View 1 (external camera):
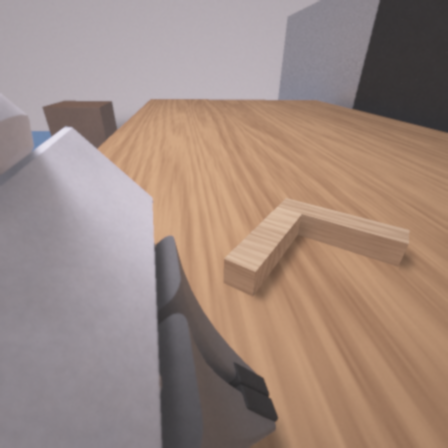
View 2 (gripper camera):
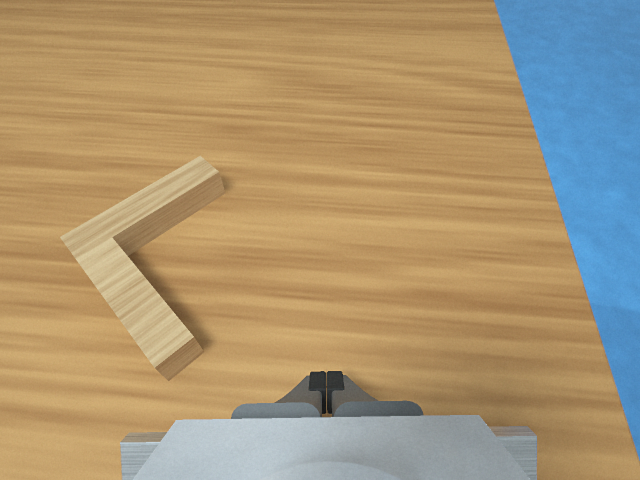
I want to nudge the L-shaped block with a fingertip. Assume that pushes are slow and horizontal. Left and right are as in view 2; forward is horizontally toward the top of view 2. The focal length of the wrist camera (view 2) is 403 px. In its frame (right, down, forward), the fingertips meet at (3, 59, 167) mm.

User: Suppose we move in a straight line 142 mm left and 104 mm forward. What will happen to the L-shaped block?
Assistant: It slides along with almost no turn.
